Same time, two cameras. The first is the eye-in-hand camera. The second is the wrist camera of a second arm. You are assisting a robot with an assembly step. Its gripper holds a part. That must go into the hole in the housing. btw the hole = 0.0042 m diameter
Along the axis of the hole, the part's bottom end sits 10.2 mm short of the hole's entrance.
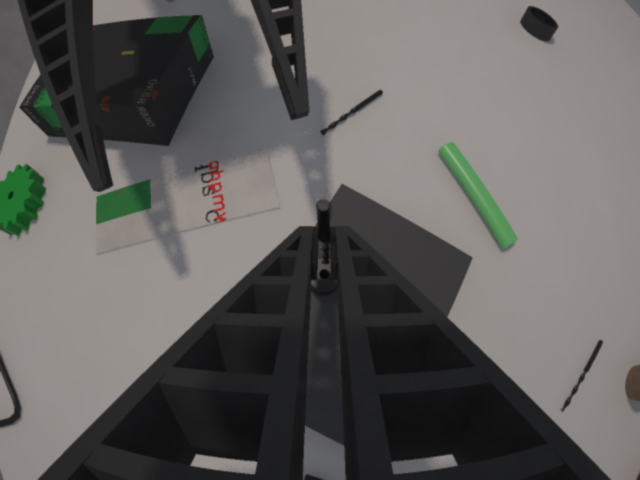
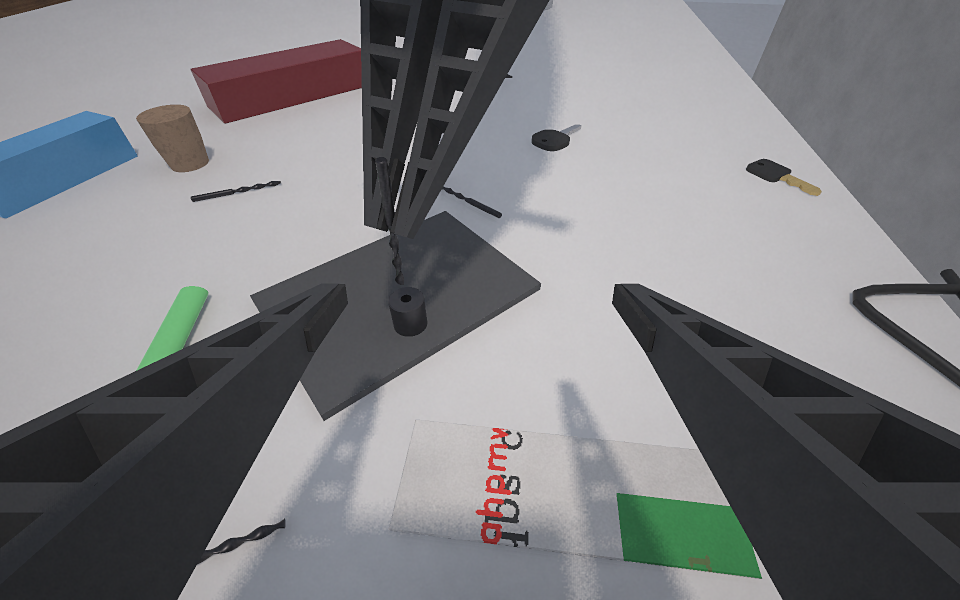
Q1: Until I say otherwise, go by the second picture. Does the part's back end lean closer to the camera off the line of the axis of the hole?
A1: Yes
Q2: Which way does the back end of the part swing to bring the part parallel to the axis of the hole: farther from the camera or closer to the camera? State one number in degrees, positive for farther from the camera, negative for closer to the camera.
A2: 3
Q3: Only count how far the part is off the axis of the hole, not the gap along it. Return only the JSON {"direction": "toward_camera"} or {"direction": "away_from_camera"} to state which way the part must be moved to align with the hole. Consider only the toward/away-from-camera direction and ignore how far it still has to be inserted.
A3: {"direction": "away_from_camera"}
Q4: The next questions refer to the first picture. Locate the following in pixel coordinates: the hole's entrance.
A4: (324,274)
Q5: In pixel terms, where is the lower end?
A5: (325,262)
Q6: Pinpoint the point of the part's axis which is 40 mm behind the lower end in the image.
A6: (323,220)
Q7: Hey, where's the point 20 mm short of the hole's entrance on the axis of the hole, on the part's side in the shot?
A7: (326,261)
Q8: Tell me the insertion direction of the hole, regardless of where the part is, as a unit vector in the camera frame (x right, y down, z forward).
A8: [-0.04, 0.31, 0.95]
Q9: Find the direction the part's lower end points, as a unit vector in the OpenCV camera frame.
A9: [0.01, 0.33, 0.94]
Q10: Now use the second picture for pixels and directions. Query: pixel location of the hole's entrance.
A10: (406,298)
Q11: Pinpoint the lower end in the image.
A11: (400,283)
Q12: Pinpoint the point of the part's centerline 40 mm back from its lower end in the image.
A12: (385,187)
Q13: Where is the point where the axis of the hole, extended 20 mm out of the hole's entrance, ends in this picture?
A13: (398,258)
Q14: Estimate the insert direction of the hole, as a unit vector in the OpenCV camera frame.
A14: [0.00, 0.70, 0.71]
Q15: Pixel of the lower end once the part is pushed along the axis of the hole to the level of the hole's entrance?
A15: (403,302)
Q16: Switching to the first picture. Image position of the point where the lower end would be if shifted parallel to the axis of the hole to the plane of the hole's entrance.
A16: (323,268)
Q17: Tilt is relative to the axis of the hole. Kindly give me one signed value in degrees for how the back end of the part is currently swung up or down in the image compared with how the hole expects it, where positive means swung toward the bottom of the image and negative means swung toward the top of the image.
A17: -2°
